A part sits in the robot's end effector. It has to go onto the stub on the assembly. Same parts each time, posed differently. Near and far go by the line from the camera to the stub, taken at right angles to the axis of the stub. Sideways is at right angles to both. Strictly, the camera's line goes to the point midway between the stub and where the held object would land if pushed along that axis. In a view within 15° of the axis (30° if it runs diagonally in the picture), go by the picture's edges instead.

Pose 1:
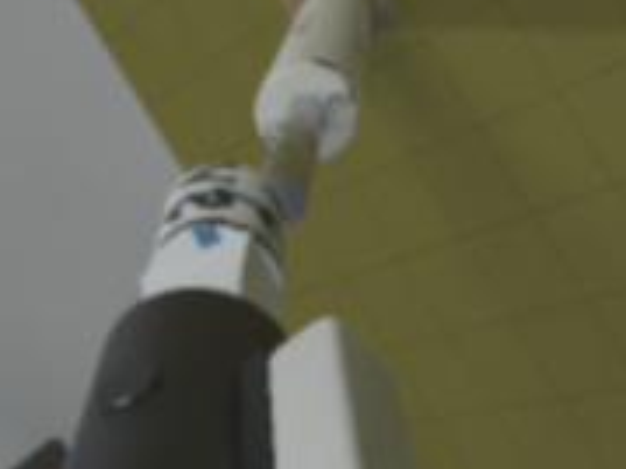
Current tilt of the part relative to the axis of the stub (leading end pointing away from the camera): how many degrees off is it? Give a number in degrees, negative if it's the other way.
-3
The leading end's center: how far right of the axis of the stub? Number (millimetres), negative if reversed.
-4.3
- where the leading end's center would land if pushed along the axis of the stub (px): [237, 188]
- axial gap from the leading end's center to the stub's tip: 9.3 mm

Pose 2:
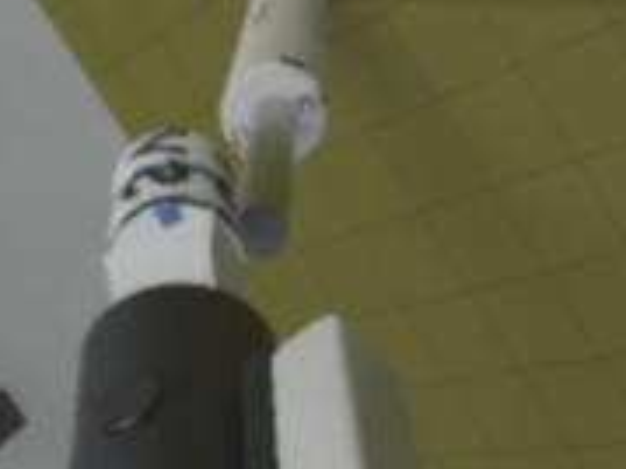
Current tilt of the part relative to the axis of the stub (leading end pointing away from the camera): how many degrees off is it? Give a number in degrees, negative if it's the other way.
-5
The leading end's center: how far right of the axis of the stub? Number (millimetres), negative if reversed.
-8.4
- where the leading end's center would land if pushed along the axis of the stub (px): [175, 180]
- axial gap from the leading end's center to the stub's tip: 1.0 mm

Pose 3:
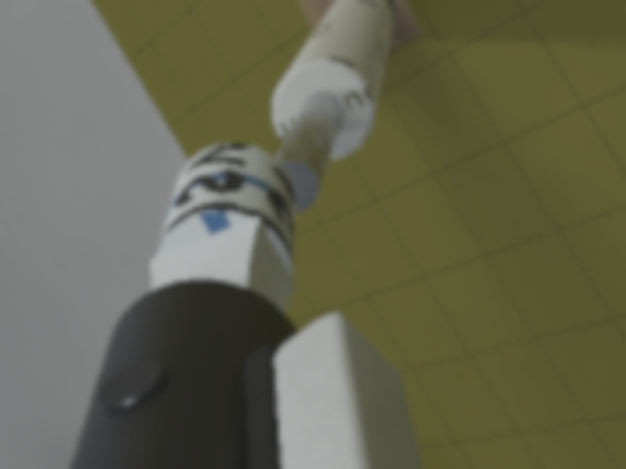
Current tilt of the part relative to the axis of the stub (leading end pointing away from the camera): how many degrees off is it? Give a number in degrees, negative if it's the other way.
-6
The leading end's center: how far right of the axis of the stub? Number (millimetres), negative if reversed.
-4.1
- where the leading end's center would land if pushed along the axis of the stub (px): [249, 173]
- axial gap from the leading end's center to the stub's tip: 9.1 mm

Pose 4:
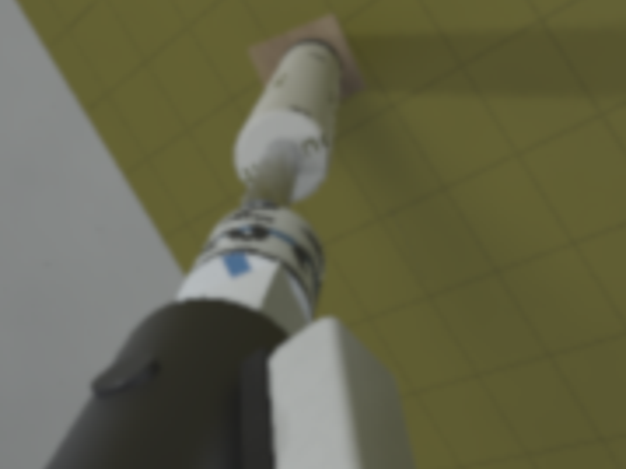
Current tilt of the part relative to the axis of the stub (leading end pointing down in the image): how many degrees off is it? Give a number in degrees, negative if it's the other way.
-3
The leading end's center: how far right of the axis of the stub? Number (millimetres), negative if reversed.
1.9
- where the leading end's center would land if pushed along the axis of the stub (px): [279, 213]
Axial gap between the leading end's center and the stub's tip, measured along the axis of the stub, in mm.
Can't tell exactly from nearly end-on: roughly 8 to 22 mm. A side view would help.

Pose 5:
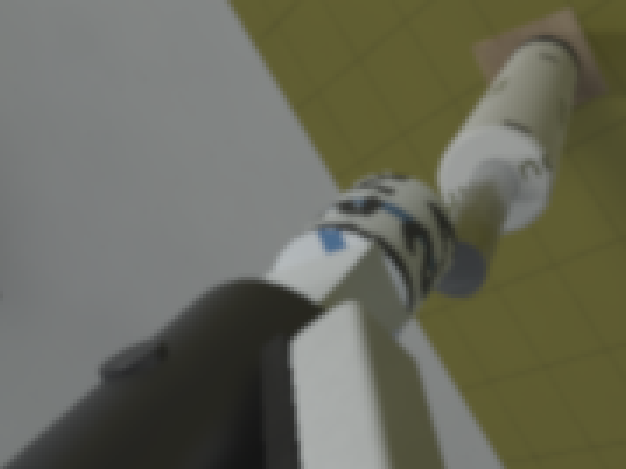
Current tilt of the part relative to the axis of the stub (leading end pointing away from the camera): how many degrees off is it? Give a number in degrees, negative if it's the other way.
-9
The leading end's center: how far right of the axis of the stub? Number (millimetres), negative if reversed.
-6.0
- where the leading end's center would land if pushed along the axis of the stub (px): [402, 221]
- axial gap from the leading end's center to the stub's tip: 3.6 mm

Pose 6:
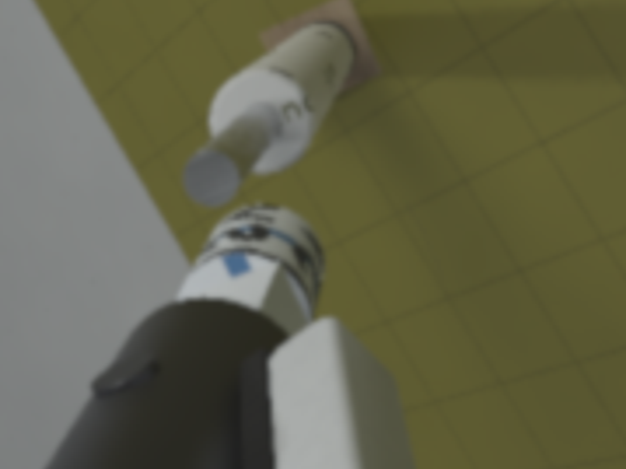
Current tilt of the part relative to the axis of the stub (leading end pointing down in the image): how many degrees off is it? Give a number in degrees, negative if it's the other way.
-4
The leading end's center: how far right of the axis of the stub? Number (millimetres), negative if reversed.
5.7
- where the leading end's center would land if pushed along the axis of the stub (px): [270, 250]
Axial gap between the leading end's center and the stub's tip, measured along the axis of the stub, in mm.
Can't tell exactly from nearly end-on: roughly 0 to 7 mm. A side view would help.

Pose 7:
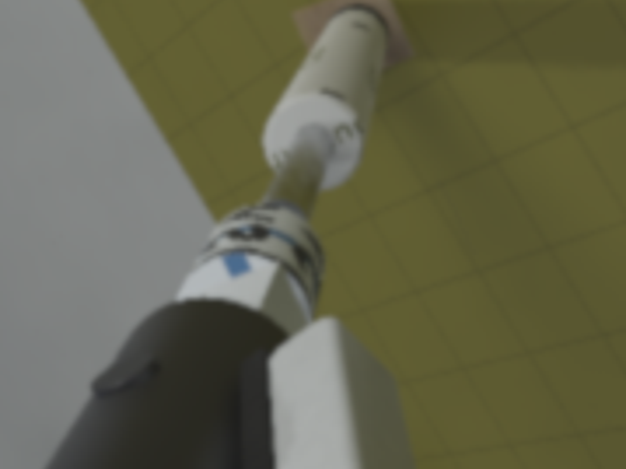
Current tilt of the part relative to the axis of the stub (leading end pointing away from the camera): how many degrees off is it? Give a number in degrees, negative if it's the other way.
0
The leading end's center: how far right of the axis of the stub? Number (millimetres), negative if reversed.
0.0
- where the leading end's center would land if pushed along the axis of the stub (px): [280, 225]
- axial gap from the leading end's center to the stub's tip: 11.3 mm

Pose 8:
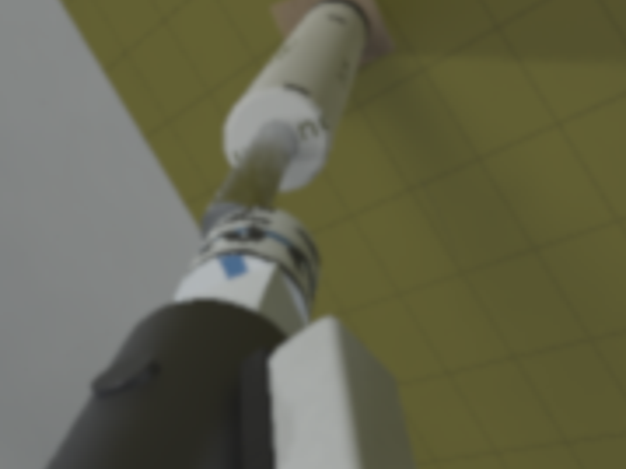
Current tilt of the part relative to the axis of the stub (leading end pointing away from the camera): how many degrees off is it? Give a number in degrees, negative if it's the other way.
1
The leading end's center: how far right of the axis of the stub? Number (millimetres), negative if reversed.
3.9
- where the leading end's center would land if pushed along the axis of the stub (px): [263, 257]
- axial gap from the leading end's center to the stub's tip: 1.5 mm
